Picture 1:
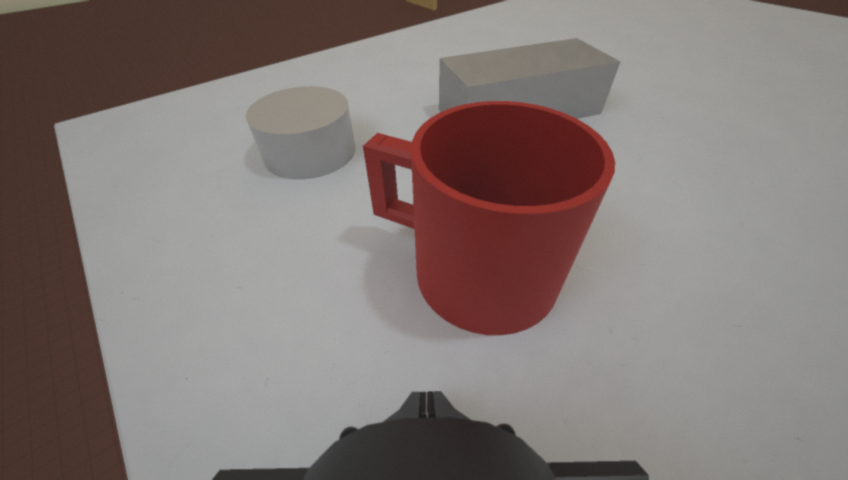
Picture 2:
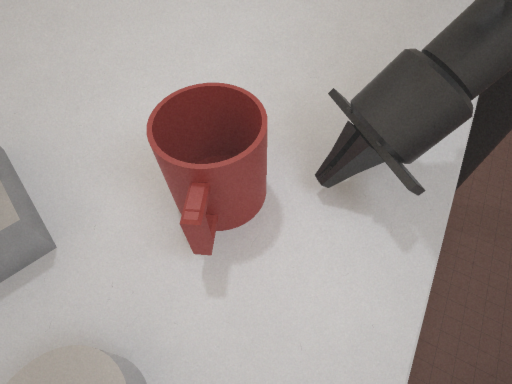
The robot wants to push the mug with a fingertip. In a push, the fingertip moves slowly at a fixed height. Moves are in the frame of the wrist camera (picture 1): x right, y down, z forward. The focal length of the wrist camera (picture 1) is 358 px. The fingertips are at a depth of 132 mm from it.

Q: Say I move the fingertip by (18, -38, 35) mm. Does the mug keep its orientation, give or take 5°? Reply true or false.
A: true
